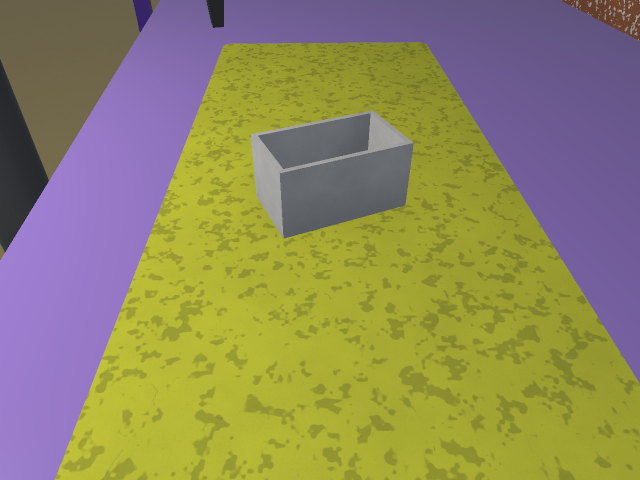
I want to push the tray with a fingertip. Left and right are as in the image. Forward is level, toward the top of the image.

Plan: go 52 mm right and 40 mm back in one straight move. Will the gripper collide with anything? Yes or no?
No
